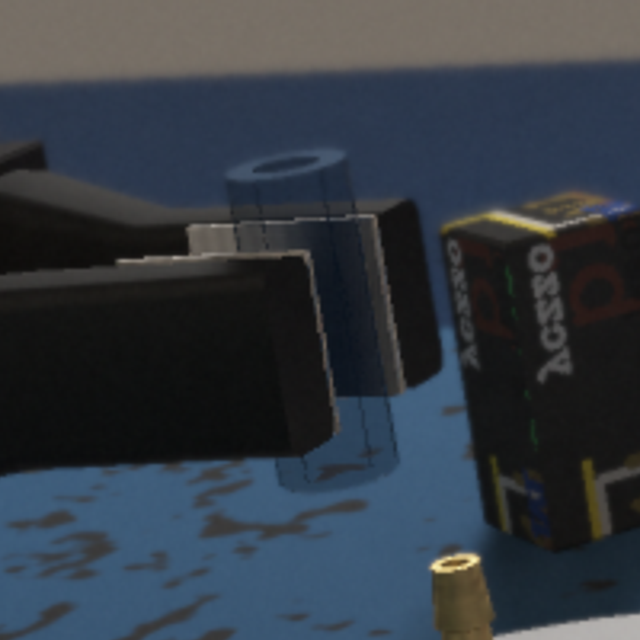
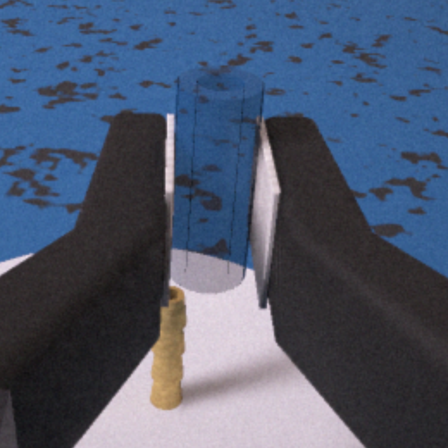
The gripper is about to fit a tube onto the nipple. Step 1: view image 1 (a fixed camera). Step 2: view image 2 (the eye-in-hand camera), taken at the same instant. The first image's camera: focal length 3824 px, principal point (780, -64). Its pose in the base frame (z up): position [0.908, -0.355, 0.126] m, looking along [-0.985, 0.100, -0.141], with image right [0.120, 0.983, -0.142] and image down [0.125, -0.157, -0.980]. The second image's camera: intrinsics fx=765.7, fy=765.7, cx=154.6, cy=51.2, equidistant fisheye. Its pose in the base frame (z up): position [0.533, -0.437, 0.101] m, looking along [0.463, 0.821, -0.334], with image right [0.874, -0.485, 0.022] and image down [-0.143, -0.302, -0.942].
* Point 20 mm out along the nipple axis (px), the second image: (175, 179)
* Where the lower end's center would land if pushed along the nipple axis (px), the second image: (202, 325)
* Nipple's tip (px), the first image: (454, 563)
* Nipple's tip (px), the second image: (170, 294)
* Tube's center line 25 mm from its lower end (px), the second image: (219, 103)
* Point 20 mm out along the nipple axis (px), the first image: (419, 342)
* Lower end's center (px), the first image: (339, 475)
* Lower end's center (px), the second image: (206, 271)
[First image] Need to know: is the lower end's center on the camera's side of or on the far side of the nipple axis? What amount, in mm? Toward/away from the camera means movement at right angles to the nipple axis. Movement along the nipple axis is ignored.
Camera's side, 0.1 mm
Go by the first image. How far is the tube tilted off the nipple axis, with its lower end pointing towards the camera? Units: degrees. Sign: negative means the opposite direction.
0
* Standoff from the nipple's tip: 9.6 mm
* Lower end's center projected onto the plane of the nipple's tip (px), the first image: (357, 581)
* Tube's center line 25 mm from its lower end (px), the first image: (291, 196)
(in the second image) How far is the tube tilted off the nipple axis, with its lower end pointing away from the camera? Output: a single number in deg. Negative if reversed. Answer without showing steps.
0
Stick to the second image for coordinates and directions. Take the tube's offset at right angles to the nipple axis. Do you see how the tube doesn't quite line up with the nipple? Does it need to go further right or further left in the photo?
It needs to go further left.
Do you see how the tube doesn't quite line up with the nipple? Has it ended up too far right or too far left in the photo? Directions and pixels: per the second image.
It's ended up too far right.
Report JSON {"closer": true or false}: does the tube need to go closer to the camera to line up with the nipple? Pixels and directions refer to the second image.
{"closer": false}
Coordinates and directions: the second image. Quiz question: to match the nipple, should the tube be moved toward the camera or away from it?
Away from it
